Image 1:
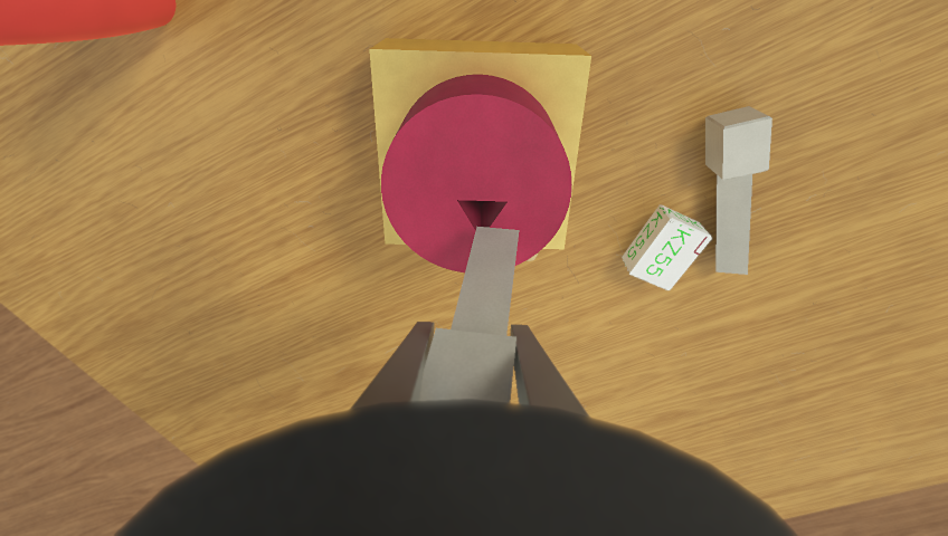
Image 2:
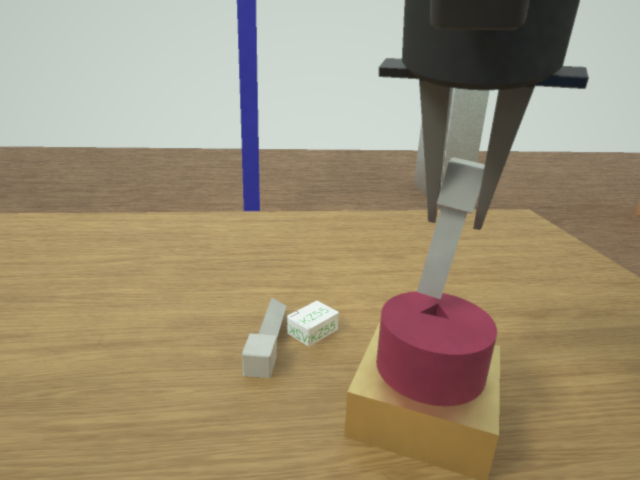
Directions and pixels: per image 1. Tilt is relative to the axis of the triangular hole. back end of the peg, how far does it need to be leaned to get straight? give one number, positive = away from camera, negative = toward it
-5°
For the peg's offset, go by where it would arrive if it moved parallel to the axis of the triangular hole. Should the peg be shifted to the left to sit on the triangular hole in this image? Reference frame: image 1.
Yes
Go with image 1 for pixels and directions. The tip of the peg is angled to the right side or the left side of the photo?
It is angled to the right side.
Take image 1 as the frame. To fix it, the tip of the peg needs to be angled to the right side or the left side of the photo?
It needs to be angled to the left side.
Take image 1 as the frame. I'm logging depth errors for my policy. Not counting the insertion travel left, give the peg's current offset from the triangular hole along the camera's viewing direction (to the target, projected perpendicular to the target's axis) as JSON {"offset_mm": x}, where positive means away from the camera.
{"offset_mm": 5.9}
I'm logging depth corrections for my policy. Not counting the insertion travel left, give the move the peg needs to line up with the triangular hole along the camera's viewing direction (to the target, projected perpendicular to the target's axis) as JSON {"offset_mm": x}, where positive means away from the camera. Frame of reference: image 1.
{"offset_mm": -5.9}
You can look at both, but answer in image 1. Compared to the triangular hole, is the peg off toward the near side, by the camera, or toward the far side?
Toward the far side, 5.9 mm.
